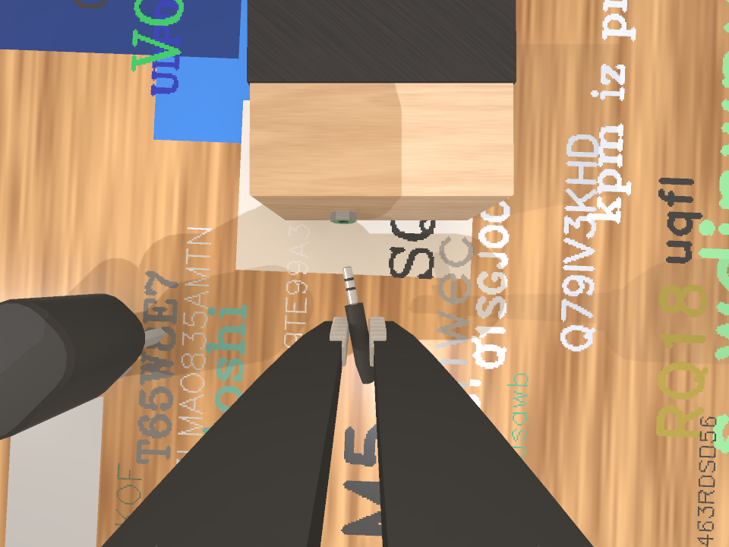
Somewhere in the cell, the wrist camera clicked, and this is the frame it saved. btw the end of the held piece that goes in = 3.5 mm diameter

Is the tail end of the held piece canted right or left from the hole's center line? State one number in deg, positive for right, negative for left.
11

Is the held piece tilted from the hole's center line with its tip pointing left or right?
Left

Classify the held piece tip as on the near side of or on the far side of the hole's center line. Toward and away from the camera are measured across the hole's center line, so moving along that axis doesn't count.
Near side

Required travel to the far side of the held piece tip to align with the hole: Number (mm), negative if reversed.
4.8
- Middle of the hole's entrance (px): (343, 221)
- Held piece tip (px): (346, 266)
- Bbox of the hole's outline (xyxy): [338, 220, 348, 222]
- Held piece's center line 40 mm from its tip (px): (367, 375)
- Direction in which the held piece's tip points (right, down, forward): [-0.19, -0.98, 0.03]
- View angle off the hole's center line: 79°
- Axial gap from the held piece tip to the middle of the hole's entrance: 17.5 mm
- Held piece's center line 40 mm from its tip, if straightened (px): (346, 376)
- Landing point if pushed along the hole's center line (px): (346, 219)
